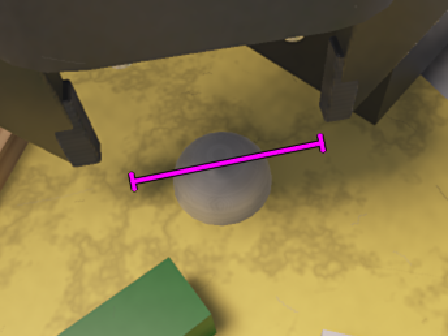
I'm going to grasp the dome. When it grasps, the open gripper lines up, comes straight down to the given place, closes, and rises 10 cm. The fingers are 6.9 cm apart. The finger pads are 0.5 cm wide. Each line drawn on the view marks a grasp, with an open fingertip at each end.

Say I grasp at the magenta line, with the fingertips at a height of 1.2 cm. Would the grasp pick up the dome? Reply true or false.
false
